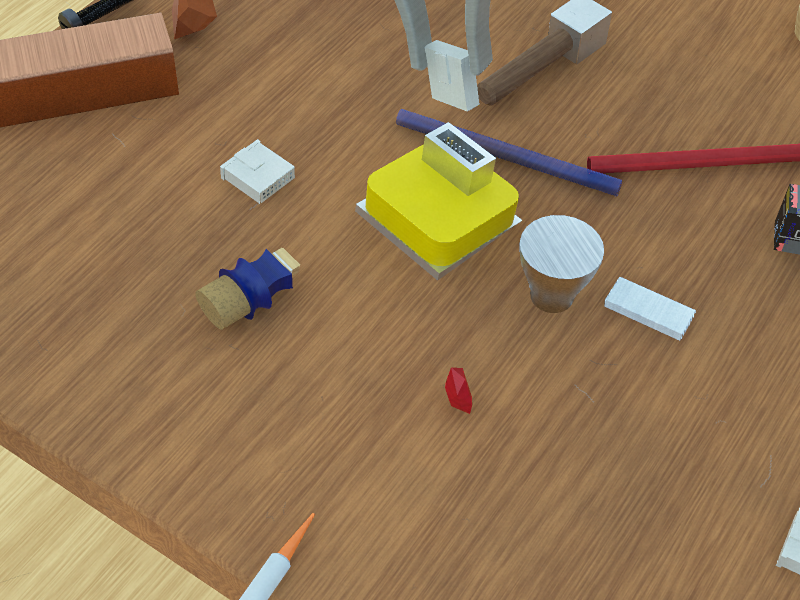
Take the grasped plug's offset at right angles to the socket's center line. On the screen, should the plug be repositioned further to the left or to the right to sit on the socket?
It should be repositioned further to the right.
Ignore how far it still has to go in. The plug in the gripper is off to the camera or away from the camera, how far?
Away from the camera, 10.6 mm.
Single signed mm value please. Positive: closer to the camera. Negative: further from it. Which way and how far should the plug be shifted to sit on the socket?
10.6
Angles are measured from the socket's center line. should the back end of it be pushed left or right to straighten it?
right
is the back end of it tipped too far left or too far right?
left
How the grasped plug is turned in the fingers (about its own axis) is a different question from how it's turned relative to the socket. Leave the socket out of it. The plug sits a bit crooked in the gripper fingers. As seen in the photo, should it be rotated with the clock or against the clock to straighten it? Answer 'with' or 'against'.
against
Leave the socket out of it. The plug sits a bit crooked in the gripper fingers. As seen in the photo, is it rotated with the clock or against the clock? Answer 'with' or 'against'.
with
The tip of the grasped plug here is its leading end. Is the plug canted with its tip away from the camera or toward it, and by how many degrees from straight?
Tip toward the camera, 11°
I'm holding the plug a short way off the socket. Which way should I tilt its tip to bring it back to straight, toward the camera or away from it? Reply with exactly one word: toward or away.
away
